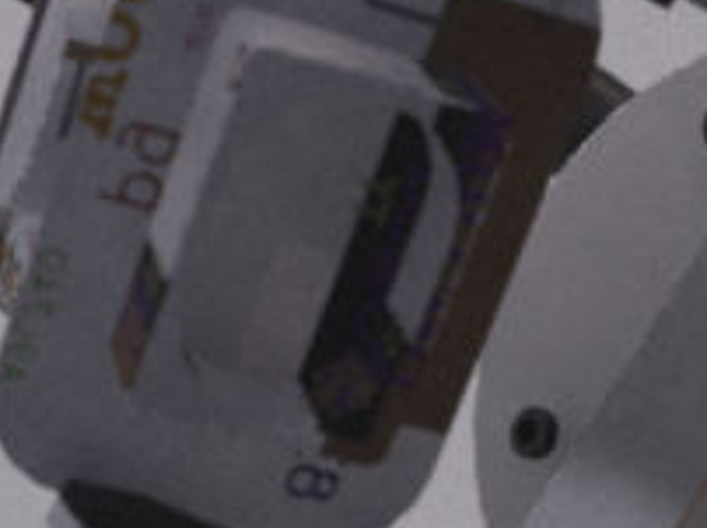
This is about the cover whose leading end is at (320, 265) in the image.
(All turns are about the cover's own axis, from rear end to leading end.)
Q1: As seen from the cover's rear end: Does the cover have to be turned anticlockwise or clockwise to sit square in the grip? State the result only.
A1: anticlockwise

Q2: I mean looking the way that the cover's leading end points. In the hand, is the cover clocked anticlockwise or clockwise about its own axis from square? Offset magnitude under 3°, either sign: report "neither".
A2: clockwise

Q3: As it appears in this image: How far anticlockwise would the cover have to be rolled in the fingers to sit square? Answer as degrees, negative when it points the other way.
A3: -10.7
